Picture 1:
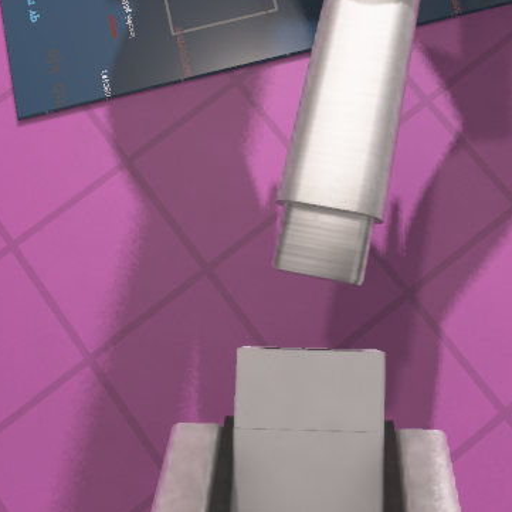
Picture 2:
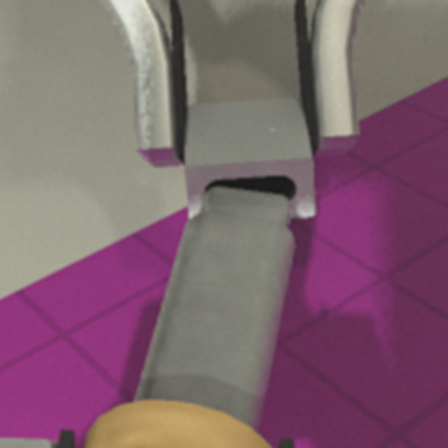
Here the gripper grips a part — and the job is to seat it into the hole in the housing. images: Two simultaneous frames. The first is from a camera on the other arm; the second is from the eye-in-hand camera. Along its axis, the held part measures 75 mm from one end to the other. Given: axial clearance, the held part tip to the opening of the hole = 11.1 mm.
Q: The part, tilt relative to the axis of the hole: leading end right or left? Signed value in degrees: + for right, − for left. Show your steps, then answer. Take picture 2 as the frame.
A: Leading end at [248, 201]
30 mm back along its center line: [218, 323]
If it were straight, that would be at [255, 317]
The difference has a component of 37.4 px left
At about 7.23 px/mm, that's 37.4 / 7.23 = 5.2 mm
Its rear end leans asin(5.2 / 30) = 10° that way, so its leading end points right
=> 10

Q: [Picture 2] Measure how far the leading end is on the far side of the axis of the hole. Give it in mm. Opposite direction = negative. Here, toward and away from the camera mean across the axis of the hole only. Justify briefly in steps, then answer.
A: Picture 2: leading end at [248, 201], hole at [250, 191]
Picture 1: leading end at [315, 277], hole at [311, 349]
Let g be the gap along the axis, d the offset away from picture 2's camera, and s the offset to the right in picture 2
s ≈ -0.4 mm
In picture 2 it looks 1.6 mm out along the axis: 0.53 g + 0.85 d = 1.6
In picture 1 it looks 10.9 mm out along the axis: 1.0 g + 0.03 d = 10.9
Solving: g = 11.1 mm, d = -5.0 mm
=> -5.0

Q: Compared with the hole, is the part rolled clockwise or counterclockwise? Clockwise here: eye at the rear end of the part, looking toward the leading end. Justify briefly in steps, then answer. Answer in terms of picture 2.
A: Across its leading end, its midline runs from [207, 195] to [289, 206]
Matched to the hole, that would run from [207, 200] to [289, 202]
So it's rolled about 7° clockwise
=> clockwise

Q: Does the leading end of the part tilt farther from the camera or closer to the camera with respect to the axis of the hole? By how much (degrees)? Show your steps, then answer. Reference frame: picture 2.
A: If it were straight, the part would be seen about 32° from end-on
It's seen about 35° from end-on
Its rear end leans 35 - 32 = 3° farther from the camera, so its leading end points closer to the camera
=> 3 degrees closer
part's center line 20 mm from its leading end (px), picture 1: [340, 154]
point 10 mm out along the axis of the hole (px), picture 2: [252, 222]
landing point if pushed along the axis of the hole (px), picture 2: [246, 167]
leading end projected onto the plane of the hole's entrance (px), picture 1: [313, 350]
